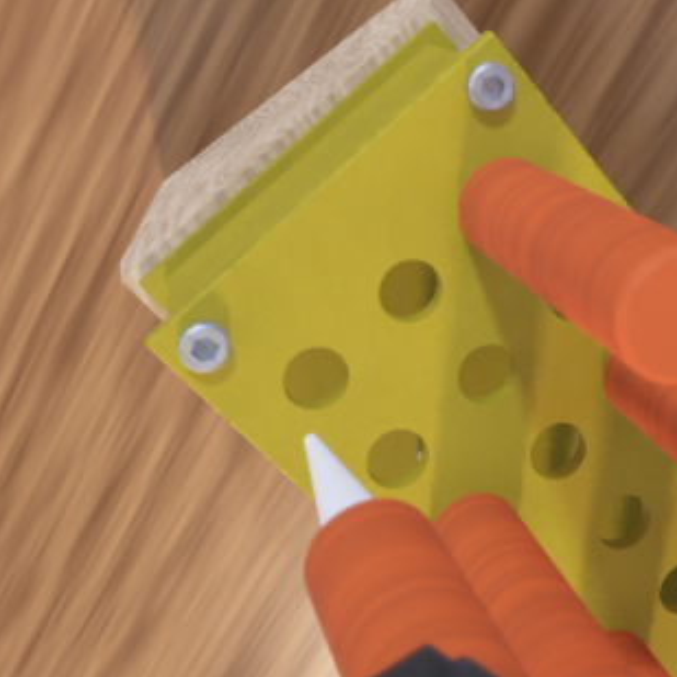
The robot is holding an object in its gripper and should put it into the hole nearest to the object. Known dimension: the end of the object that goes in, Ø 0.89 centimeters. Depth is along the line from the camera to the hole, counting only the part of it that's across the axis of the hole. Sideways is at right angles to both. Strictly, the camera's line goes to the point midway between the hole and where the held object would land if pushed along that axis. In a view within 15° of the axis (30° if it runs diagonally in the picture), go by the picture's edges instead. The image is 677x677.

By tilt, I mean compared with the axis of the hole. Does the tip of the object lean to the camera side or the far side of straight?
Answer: It leans to the camera side, by 2°.
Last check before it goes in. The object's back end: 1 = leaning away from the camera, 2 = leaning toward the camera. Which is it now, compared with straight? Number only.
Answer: 1
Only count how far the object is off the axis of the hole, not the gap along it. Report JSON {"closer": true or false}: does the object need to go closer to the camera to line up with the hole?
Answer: {"closer": true}
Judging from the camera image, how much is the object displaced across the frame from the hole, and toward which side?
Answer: 4.1 mm toward the left
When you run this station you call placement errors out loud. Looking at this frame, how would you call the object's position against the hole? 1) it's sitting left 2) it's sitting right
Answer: 1
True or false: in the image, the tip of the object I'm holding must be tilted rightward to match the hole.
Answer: True
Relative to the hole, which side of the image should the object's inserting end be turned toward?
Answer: Right
